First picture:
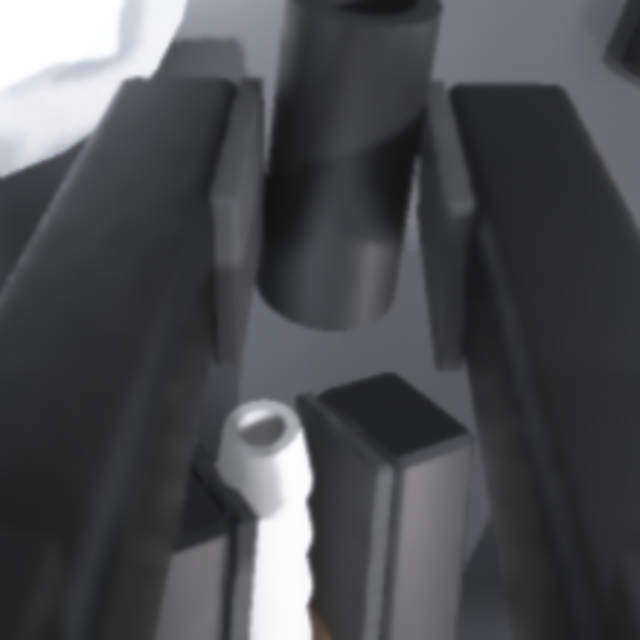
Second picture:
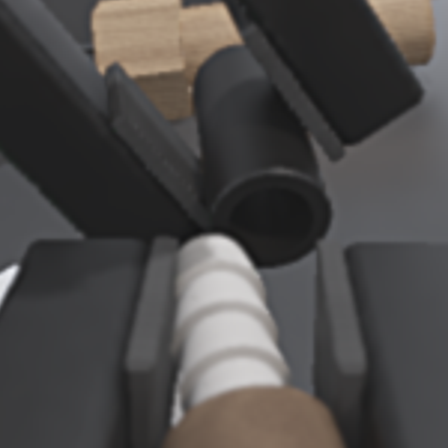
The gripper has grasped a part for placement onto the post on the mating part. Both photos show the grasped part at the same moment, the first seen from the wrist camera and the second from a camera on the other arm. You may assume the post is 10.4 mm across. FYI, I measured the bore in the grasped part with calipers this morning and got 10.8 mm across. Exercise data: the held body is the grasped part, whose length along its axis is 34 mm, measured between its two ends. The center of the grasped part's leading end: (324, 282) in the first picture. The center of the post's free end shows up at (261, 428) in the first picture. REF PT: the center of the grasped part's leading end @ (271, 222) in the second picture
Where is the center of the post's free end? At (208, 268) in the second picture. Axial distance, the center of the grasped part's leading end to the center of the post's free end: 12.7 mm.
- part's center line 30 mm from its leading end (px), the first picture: (359, 35)
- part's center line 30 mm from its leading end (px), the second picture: (245, 101)
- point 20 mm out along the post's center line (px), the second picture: (190, 183)
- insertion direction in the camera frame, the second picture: [0.16, 0.37, -0.92]
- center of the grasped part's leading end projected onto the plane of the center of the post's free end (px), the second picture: (291, 279)
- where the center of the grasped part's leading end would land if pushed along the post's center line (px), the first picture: (324, 381)
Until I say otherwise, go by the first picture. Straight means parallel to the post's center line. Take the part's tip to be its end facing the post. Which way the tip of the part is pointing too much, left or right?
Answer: It points too much to the left.
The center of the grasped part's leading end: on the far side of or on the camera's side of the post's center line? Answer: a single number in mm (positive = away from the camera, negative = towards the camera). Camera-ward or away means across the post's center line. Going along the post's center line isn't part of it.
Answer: 7
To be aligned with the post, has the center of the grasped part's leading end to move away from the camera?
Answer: no
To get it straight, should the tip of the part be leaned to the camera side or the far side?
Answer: Lean it 5° to the camera side.
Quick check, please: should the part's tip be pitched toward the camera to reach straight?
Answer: Yes
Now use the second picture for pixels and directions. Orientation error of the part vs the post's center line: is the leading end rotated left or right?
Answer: left
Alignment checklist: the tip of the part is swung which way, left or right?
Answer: left
